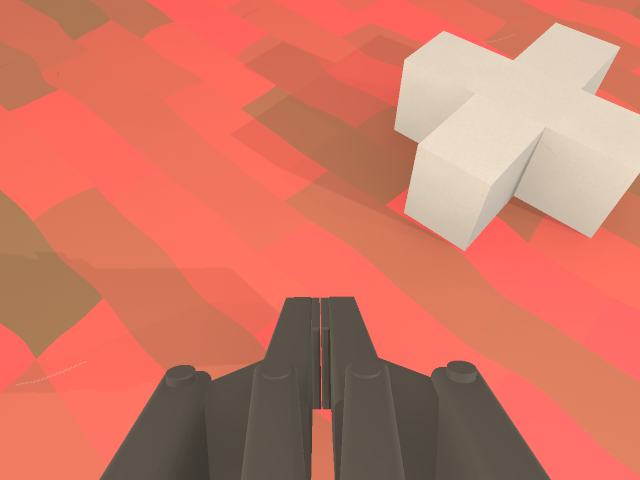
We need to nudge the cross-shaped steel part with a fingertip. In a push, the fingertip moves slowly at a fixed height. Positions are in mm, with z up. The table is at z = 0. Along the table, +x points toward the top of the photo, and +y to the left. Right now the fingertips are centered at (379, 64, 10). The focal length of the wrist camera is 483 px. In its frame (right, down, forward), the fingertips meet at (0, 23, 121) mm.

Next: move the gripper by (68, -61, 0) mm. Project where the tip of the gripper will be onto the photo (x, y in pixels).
(503, 145)

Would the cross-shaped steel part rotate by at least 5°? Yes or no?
No
